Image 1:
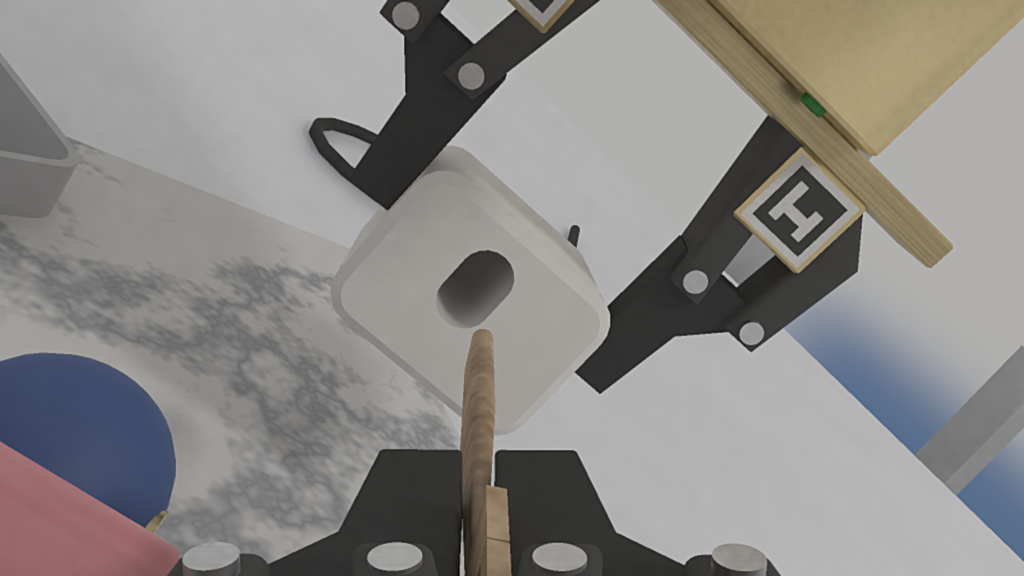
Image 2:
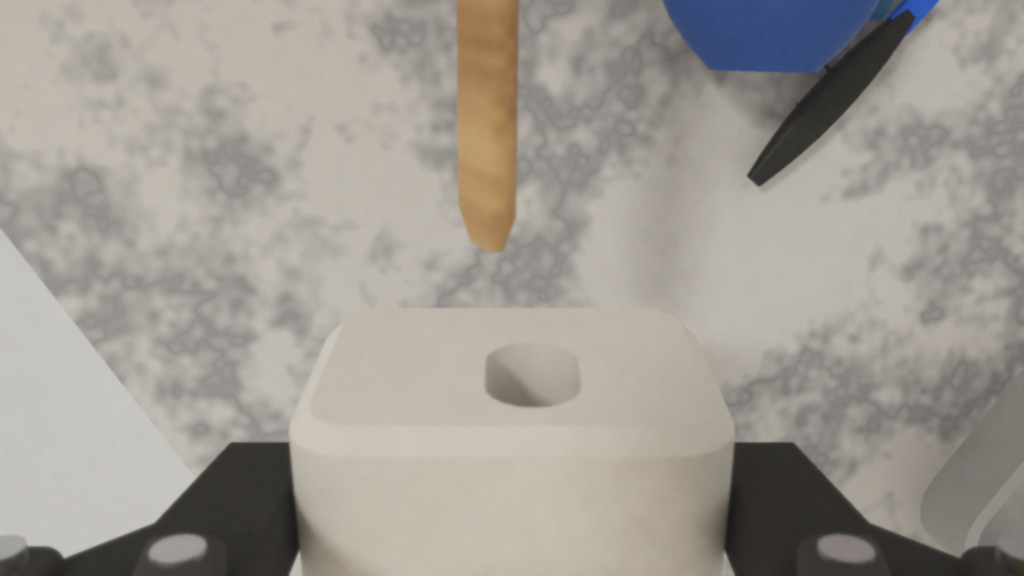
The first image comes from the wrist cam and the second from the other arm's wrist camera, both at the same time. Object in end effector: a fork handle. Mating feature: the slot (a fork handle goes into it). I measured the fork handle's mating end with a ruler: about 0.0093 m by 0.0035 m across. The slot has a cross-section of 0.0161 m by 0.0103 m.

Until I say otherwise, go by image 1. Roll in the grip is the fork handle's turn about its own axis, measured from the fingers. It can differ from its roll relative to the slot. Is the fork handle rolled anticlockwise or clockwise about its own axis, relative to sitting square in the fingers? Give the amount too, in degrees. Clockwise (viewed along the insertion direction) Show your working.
Across its leading end, its midline runs from [472, 346] to [484, 349]
Square in the fingers, that would run from [472, 347] to [485, 347]
So it's rolled about 12° clockwise
Answer: 12° clockwise
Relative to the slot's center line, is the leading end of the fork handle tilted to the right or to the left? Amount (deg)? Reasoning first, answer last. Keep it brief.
Leading end at [478, 347]
50 mm back along its center line: [477, 476]
If it were straight, that would be at [480, 478]
The difference has a component of 3.6 px to the left
At about 8.36 px/mm, that's 3.6 / 8.36 = 0.4 mm
Its back end leans asin(0.4 / 50) = 0° that way
Answer: 0°
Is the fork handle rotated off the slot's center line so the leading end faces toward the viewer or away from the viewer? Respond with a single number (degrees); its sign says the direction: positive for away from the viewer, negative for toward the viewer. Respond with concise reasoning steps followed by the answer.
If it were straight, the fork handle would be seen about 18° from end-on
It's seen about 18° from end-on
Its back end leans 18 - 18 = 0°
Answer: 0
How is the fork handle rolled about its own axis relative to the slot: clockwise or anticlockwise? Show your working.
Across its leading end, its midline runs from [472, 346] to [484, 349]
Matched to the slot, that would run from [474, 343] to [483, 351]
So it's rolled about 29° anticlockwise
Answer: anticlockwise
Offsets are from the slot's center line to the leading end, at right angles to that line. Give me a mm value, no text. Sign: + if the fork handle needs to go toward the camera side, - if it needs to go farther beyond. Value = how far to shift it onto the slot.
6.7
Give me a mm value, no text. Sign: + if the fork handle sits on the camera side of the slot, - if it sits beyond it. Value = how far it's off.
-6.7
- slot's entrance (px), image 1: [475, 289]
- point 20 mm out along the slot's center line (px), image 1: [475, 321]
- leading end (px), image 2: [486, 244]
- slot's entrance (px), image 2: [532, 372]
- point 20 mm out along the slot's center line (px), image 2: [533, 193]
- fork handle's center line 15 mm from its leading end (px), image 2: [486, 105]
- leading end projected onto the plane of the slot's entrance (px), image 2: [487, 355]
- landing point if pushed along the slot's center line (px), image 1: [478, 325]
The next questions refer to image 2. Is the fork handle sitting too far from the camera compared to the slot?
Yes
